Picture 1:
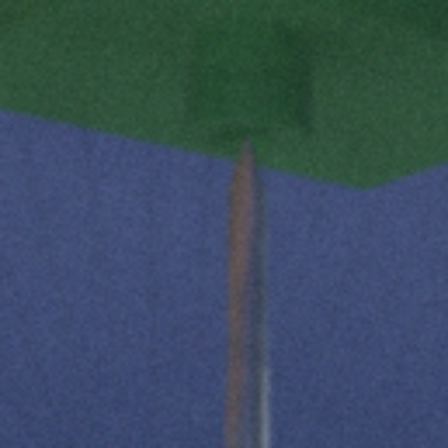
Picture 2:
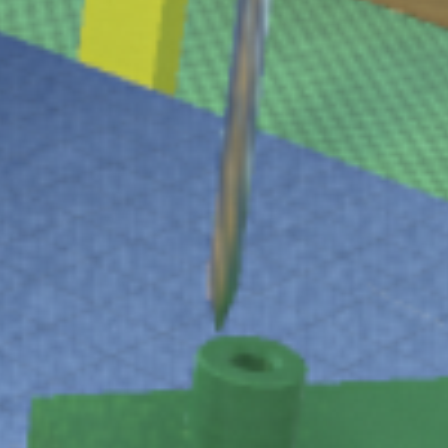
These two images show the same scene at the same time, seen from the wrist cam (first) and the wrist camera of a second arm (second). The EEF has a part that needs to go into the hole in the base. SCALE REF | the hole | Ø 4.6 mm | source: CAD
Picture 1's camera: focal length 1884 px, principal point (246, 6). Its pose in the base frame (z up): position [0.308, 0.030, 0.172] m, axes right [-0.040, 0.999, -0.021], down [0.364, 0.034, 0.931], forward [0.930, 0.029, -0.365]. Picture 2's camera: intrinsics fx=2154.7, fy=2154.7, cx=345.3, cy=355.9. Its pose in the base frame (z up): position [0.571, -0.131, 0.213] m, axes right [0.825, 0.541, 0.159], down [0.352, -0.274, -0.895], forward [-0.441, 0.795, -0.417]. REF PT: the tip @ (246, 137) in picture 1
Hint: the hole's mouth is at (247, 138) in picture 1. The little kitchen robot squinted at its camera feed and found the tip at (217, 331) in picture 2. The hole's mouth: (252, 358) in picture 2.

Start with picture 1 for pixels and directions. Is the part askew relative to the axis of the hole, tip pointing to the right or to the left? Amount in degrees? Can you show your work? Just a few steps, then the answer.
Tip at (246, 137)
20 mm back along its center line: (246, 363)
If it were straight, that would be at (241, 366)
The difference has a component of 5.1 px to the right
At about 12.1 px/mm, that's 5.1 / 12.1 = 0.4 mm
Its rear end leans asin(0.4 / 20) = 1° that way, so its tip points to the left
So: Left, 1°

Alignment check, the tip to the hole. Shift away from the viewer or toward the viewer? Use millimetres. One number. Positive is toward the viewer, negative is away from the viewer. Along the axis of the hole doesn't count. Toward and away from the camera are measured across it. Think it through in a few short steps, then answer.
Picture 1: tip at (246, 137), hole at (247, 138)
Picture 2: tip at (217, 331), hole at (252, 358)
Let g be the gap along the axis, d the offset away from picture 1's camera, and s the offset to the right in picture 1
s ≈ -0.1 mm
In picture 1 it looks -0.1 mm out along the axis: 0.95 g + 0.3 d = -0.1
In picture 2 it looks -3.9 mm across the axis (right is positive): 0.87 d + 0.5 s = -3.9
Solving: g = 1.3 mm, d = -4.4 mm
So: -4.4

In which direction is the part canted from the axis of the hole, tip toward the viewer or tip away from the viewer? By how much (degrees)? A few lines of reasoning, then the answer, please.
If it were straight, the part would be seen about 73° from end-on
It's seen about 69° from end-on
Its rear end leans 73 - 69 = 4° toward the viewer, so its tip points away from the viewer
So: Away, 4°
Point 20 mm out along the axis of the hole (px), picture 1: (242, 360)
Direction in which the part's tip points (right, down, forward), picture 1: [0.00, -0.91, 0.42]
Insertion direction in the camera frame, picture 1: [0.02, -0.93, 0.37]
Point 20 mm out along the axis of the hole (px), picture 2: (282, 171)
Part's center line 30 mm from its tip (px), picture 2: (249, 40)
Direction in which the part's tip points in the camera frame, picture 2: [-0.12, 0.92, 0.38]
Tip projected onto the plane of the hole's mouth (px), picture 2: (216, 343)
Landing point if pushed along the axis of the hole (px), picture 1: (246, 123)
